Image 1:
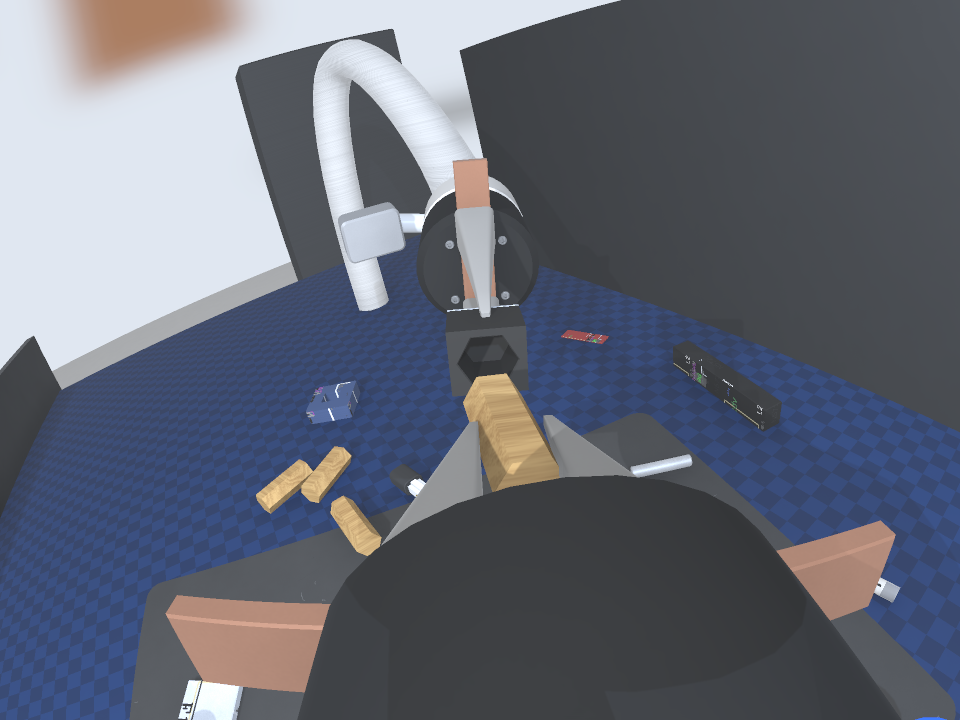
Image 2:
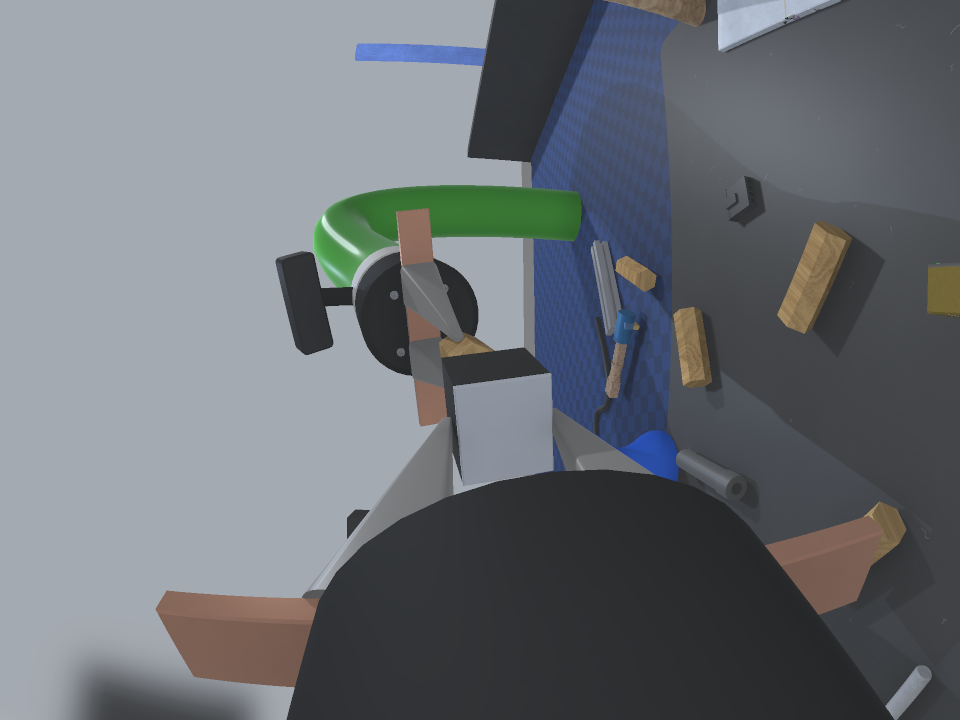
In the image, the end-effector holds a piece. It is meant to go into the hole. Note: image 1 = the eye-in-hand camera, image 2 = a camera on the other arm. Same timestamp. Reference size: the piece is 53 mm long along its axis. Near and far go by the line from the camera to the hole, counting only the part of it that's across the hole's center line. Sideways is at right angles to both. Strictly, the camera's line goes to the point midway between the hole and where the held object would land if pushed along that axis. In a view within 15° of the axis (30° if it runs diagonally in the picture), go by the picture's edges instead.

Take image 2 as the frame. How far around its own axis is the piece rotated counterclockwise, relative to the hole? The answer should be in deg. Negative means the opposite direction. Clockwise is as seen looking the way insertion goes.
-2

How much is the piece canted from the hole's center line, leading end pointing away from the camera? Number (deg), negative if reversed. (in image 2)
-7

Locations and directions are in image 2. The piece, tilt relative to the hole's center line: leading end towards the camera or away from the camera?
Towards

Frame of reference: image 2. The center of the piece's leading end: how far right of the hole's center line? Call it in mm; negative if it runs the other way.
1.9

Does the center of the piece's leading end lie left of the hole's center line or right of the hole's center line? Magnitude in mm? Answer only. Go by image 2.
Right, 1.9 mm
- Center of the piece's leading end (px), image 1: (492, 398)
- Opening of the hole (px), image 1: (488, 362)
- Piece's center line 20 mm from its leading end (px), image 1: (505, 427)
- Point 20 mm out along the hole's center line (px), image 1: (491, 384)
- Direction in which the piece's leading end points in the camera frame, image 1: [-0.17, -0.37, 0.91]
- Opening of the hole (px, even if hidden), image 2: (486, 396)
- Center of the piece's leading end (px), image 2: (477, 370)
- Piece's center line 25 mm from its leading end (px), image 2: (467, 359)
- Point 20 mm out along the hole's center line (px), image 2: (475, 377)
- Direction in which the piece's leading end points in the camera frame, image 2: [0.17, 0.15, -0.97]
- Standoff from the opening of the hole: 27.0 mm
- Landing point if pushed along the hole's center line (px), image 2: (492, 395)
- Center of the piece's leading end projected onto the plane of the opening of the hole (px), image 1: (488, 366)
